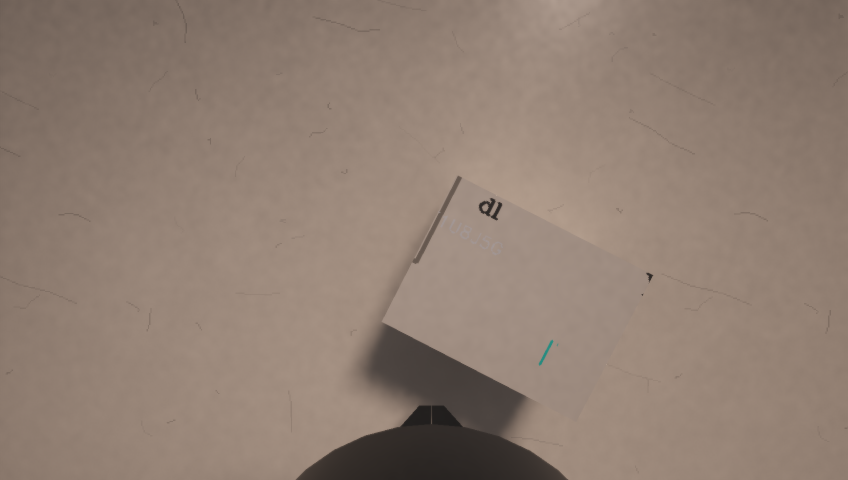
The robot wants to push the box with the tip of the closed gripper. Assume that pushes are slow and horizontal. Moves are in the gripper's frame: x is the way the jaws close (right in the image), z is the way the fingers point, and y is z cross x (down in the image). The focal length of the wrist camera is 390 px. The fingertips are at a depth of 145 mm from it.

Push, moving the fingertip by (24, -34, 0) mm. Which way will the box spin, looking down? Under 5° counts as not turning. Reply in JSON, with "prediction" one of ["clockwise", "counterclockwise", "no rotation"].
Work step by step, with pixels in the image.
The push goes from (431, 414) to (495, 323).
In the image, it goes mostly up.
The center of mass is at (504, 289). Projected to the push's height, it's at (499, 285).
The push's line passes right of the center of mass.
Pushing up, right of the center of mass, turns it counterclockwise.
Answer: {"prediction": "counterclockwise"}

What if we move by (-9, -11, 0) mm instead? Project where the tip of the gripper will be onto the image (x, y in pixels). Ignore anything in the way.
(407, 383)

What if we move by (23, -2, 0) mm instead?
(493, 410)

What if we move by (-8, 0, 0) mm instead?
(409, 415)
